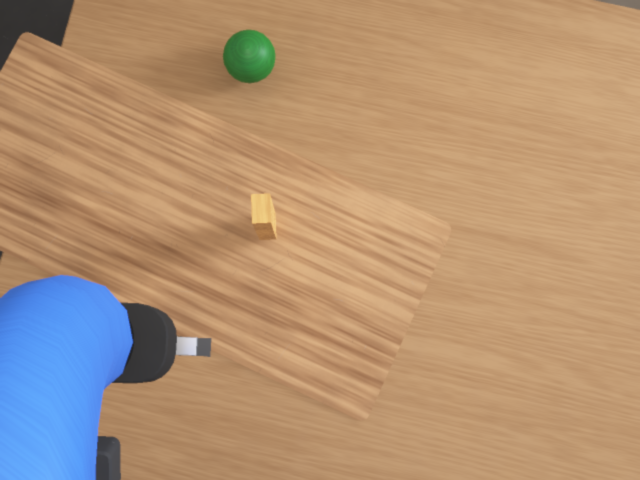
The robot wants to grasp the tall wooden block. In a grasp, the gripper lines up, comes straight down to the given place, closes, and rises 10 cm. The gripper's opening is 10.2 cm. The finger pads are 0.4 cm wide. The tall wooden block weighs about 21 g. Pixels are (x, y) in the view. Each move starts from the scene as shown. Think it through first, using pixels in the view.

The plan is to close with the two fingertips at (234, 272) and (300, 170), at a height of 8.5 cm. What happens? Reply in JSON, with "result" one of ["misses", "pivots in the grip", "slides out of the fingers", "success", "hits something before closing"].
Way in: clear.
The fingers overlap it by 0.6 cm from their tips.
They meet a corner or a slope.
That's too steep for friction to hold.
Answer: {"result": "slides out of the fingers"}

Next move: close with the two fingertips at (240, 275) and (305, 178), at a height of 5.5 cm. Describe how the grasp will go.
Way in: clear.
The fingers overlap it by 3.6 cm from their tips.
They only catch its edge, so the first finger pushes it aside.
Answer: A finger catches its edge, and pushes it aside.
